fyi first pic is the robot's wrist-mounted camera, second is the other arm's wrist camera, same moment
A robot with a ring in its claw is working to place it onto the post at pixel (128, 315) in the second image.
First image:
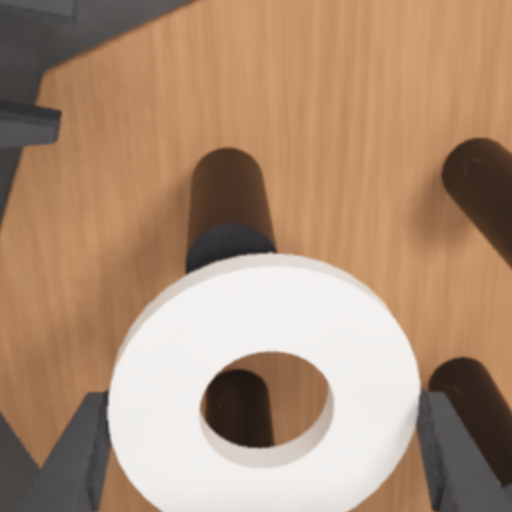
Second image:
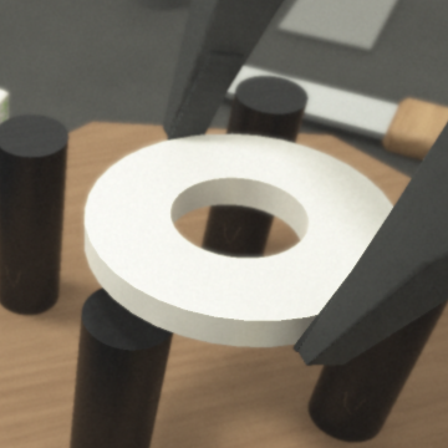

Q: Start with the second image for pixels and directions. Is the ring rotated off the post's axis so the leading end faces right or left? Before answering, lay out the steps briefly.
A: Leading end at (233,243)
10 mm back along its center line: (242,194)
If it were straight, that would be at (245,196)
The difference has a component of 3.4 px left
At about 6.35 px/mm, that's 3.4 / 6.35 = 0.5 mm
Its rear end leans asin(0.5 / 10) = 3° that way, so its leading end points right
Answer: right

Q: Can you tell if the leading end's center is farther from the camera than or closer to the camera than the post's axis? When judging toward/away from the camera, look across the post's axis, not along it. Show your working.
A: The second image: leading end at (233,243), post at (128,315)
The first image: leading end at (263,393), post at (232,267)
Let g be the gap along the axis, d the offset away from the second image's camera, and s the offset to the right in the second image
s ≈ 14.9 mm
In the second image it looks 14.7 mm out along the axis: 0.71 g + 0.7 d - 0.05 s = 14.7
In the first image it looks 4.1 mm across the axis (right is positive): 0.85 d - 0.53 s = 4.1
Solving: g = 7.8 mm, d = 14.1 mm
Answer: farther

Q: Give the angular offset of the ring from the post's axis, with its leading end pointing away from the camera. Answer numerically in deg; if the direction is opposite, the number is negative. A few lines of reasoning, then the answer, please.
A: If it were straight, the ring would be seen about 51° from end-on
It's seen about 52° from end-on
Its rear end leans 52 - 51 = 1° farther from the camera, so its leading end points closer to the camera
Answer: -1
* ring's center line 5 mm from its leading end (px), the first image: (266,409)
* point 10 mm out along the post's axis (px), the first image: (233,293)
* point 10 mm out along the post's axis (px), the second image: (134,272)
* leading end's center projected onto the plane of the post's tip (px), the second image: (225,276)
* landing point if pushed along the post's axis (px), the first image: (260,368)
